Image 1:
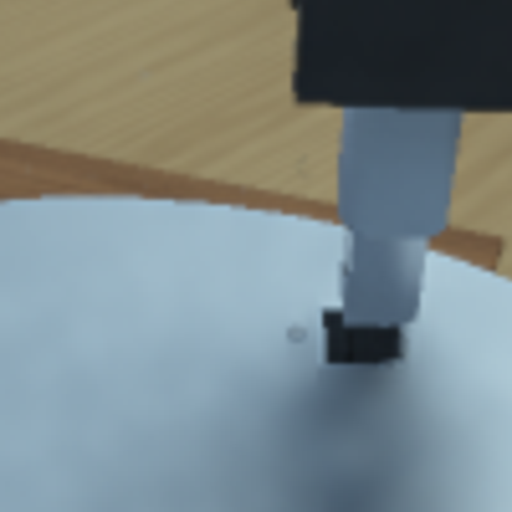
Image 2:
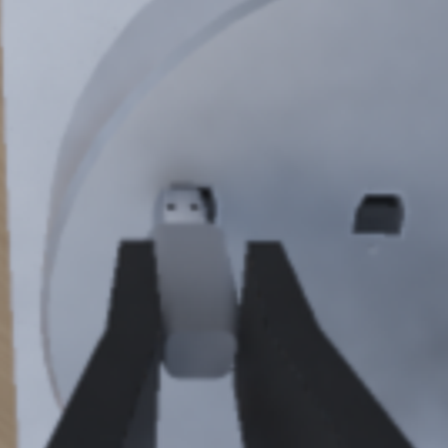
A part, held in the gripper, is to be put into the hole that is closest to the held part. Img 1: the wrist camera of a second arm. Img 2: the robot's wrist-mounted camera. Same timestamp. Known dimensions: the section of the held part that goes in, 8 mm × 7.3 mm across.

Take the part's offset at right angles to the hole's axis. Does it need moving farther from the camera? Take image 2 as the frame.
Yes.
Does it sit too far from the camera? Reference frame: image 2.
No.
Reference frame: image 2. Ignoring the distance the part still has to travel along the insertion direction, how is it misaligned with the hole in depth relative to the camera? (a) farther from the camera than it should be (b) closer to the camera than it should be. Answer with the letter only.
b
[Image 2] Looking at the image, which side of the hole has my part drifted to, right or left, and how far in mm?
Left, 2.0 mm
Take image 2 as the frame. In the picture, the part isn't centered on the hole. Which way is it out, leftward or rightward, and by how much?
Leftward, 2.0 mm
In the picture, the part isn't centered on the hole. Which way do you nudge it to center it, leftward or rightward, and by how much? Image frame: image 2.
Rightward, 2.0 mm
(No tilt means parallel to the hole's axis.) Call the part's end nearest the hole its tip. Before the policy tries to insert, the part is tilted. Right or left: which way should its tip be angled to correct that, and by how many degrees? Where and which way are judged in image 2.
Right, 2 degrees
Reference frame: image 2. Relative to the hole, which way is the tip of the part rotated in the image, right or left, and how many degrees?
Left, 2 degrees
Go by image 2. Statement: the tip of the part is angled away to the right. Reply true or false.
false
